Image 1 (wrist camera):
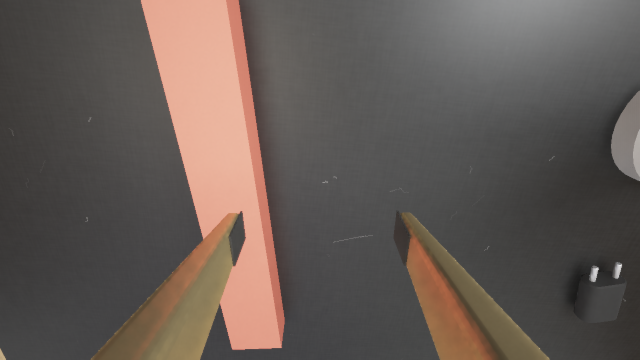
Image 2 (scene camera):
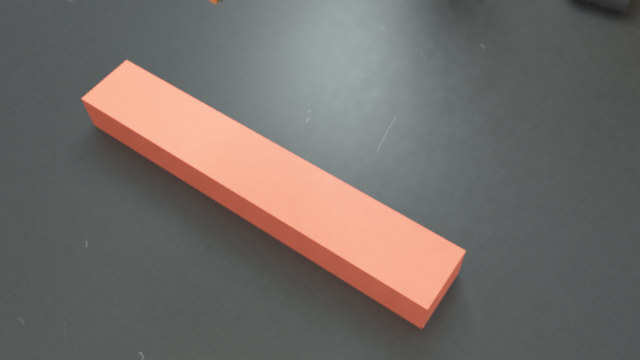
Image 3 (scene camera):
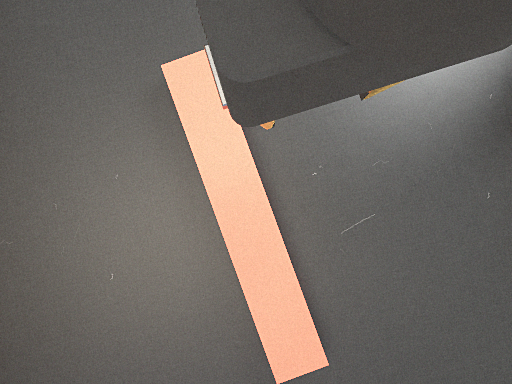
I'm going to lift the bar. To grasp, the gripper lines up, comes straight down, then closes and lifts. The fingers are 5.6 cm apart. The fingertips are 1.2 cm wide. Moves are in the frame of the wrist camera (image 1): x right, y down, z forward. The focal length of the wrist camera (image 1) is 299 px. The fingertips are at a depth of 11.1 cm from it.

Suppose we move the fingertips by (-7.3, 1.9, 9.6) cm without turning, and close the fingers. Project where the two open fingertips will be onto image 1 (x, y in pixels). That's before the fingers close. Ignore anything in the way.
(173, 230) and (254, 230)

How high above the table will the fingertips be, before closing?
3.7 cm

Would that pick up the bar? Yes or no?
No

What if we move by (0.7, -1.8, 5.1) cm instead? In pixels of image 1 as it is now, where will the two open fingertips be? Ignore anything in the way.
(281, 178) and (384, 178)

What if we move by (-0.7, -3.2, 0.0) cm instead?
(225, 139) and (375, 139)

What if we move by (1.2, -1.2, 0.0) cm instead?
(276, 192) and (427, 192)

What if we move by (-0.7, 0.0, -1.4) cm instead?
(211, 231) and (384, 230)
